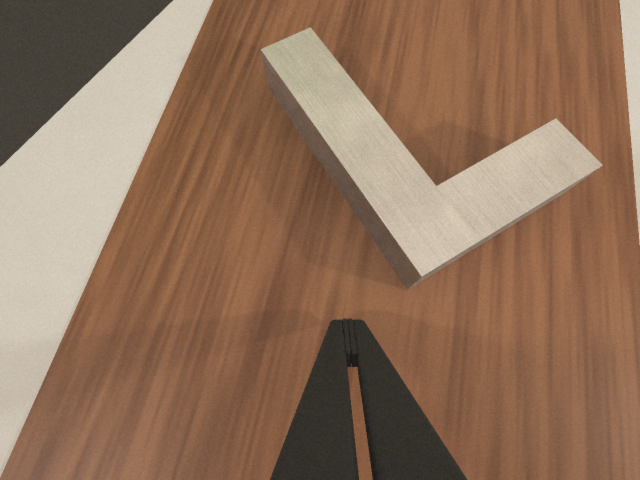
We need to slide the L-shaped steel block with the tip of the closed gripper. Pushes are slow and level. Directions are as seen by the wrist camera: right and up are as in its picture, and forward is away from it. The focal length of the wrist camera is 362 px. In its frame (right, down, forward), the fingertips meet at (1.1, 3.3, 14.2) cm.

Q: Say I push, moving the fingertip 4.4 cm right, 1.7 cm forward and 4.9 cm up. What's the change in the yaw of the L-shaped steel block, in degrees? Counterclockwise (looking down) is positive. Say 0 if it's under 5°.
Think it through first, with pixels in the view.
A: The push goes from (347, 324) to (443, 204).
In the view, it goes mostly up.
The center of mass is at (404, 163).
The push's line passes right of the center of mass.
Pushing up, right of the center of mass, turns it counterclockwise.
Answer: 23

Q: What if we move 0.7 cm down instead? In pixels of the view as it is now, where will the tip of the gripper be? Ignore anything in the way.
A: (347, 341)

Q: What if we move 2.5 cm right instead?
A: (412, 325)
